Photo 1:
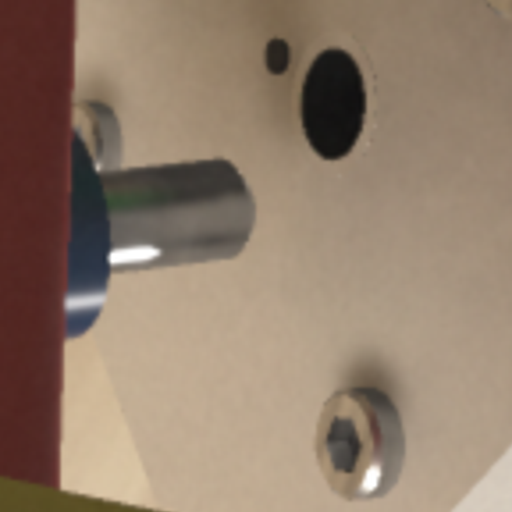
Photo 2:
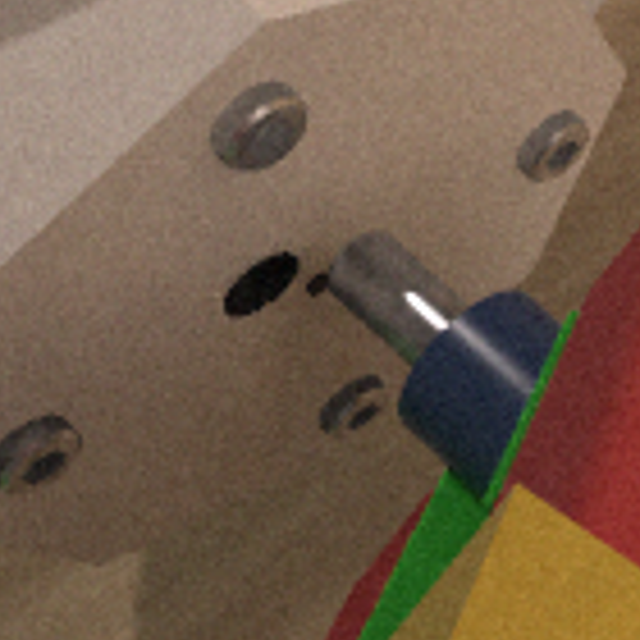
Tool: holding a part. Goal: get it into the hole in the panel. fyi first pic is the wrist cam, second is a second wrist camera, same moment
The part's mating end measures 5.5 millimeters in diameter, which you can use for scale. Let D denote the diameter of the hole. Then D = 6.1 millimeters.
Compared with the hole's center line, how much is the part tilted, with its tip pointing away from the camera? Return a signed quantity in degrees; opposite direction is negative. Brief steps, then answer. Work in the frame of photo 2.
If it were straight, the part would be seen about 65° from end-on
It's seen about 61° from end-on
Its back end leans 65 - 61 = 4° towards the camera, so its tip points away from the camera
So: 4
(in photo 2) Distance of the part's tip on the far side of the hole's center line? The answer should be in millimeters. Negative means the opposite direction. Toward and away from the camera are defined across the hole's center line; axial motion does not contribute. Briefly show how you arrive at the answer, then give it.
Photo 2: tip at [352, 256], hole at [261, 284]
Photo 1: tip at [237, 207], hole at [333, 104]
Let g be the gap along the axis, d the offset away from photo 2's camera, and s the offset to the right in photo 2
s ≈ 5.7 mm
In photo 2 it looks 2.3 mm out along the axis: 0.9 g + 0.44 d - 0.01 s = 2.3
In photo 1 it looks 5.7 mm across the axis (down is positive): -0.82 d + 0.57 s = 5.7
Solving: g = 4.1 mm, d = -3.0 mm
So: -3.0
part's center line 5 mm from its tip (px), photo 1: [157, 216]
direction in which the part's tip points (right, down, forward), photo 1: [0.88, -0.10, 0.47]
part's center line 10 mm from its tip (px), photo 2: [457, 351]
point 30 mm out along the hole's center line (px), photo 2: [553, 603]
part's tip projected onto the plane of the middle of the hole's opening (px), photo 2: [312, 214]
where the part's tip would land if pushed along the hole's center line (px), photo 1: [299, 207]
